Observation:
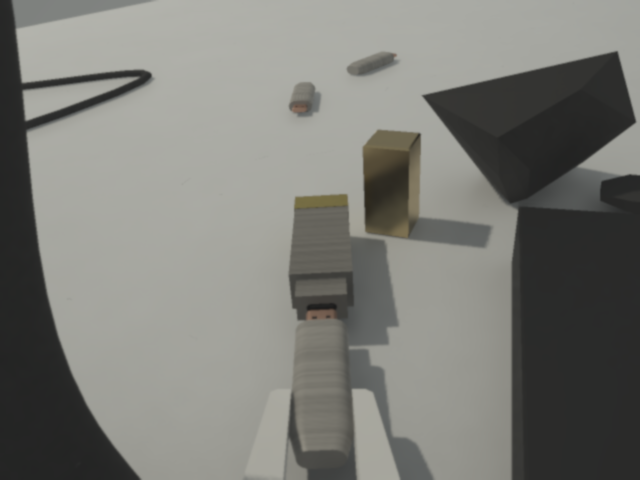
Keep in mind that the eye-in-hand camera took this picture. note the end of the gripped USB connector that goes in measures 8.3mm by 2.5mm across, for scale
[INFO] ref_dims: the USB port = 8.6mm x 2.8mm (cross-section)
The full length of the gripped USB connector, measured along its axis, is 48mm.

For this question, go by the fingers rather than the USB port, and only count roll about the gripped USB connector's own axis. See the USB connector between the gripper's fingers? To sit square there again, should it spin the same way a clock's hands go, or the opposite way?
It should spin the same way as a clock's hands, by 4°.

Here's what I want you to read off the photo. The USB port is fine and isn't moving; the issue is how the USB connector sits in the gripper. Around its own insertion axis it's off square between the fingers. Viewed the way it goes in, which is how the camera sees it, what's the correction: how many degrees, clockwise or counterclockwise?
4 degrees clockwise

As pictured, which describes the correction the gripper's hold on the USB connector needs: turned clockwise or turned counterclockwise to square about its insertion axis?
It needs to be turned clockwise.
